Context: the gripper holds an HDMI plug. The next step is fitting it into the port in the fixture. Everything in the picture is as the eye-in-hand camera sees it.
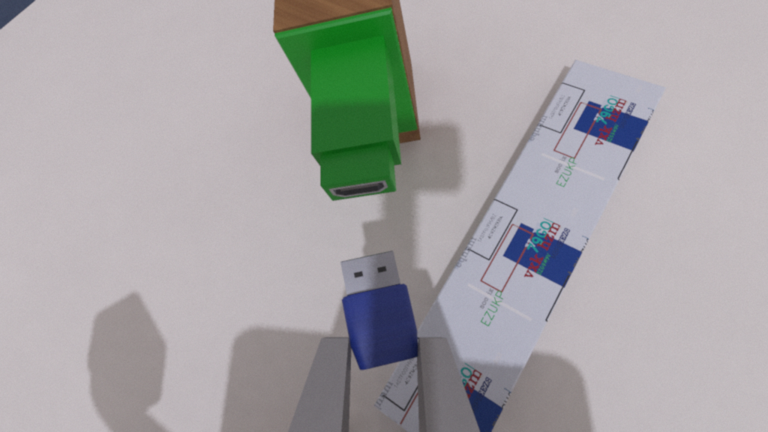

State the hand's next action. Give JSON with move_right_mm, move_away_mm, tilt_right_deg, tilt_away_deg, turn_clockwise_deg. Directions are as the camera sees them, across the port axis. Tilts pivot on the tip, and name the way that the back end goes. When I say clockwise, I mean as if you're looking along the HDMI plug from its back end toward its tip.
{"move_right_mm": -1.0, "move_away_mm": 0.6, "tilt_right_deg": -9, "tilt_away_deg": -9, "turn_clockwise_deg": -13}
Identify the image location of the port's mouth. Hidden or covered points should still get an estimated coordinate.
[359, 189]
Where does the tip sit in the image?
[366, 257]
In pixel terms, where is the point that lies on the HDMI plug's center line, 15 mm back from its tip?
[378, 313]
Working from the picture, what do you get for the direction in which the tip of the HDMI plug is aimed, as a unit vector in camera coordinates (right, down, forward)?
[-0.21, -0.95, 0.22]
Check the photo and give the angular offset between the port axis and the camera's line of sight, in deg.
64
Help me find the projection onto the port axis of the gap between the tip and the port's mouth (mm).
20.2
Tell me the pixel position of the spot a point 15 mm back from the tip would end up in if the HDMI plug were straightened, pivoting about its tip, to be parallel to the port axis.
[369, 314]
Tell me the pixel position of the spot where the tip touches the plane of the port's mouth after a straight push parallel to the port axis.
[363, 188]
